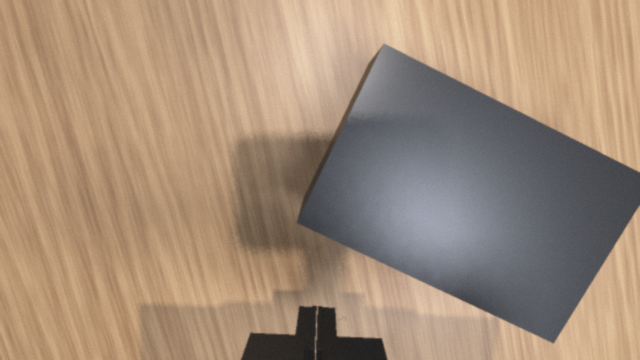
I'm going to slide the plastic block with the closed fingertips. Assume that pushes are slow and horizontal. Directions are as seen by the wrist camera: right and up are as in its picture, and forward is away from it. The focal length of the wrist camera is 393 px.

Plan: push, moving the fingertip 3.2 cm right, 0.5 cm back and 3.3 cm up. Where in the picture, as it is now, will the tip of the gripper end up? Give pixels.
[423, 228]

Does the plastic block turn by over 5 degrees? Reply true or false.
false

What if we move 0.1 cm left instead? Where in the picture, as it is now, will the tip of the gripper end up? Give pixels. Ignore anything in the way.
[312, 333]
